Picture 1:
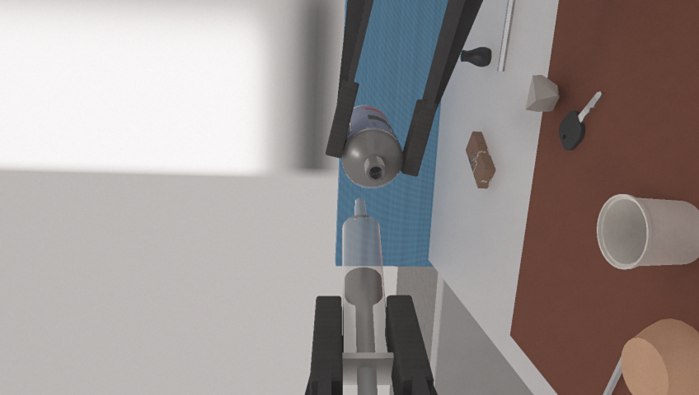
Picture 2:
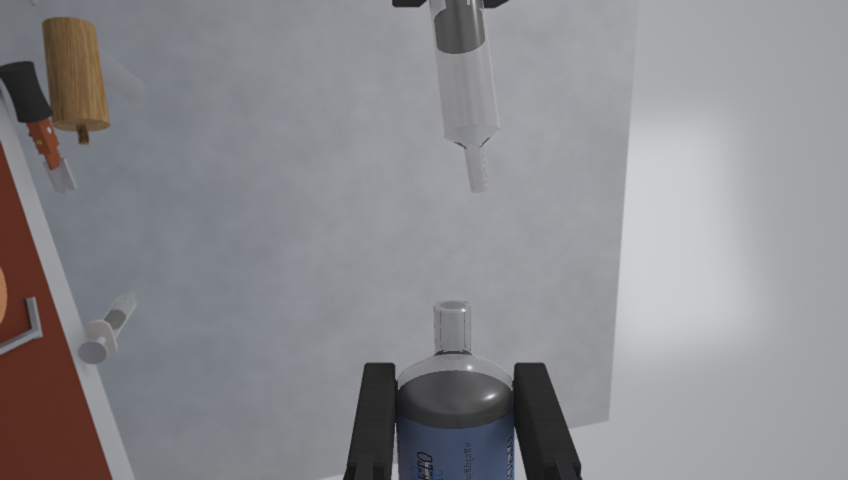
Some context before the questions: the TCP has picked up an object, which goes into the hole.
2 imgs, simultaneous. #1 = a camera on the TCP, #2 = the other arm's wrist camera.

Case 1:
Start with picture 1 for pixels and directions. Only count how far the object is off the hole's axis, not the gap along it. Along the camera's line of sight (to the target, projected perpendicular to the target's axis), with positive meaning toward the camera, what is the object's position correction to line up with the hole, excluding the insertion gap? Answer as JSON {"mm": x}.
{"mm": 1.3}
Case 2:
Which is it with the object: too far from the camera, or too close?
Too far from the camera, 1.3 mm.
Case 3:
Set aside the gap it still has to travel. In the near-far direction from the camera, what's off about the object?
It's too far from the camera.
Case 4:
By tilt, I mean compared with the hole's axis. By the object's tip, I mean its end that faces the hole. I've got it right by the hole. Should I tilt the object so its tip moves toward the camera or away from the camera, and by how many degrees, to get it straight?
Tip away from the camera, 20.2°
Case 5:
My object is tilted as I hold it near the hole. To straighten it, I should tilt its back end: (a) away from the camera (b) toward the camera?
b
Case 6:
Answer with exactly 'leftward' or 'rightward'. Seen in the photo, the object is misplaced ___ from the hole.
leftward
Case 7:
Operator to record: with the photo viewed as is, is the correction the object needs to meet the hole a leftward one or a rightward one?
Rightward
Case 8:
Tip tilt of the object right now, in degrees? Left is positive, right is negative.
-4.6°
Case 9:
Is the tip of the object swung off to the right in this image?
Yes.
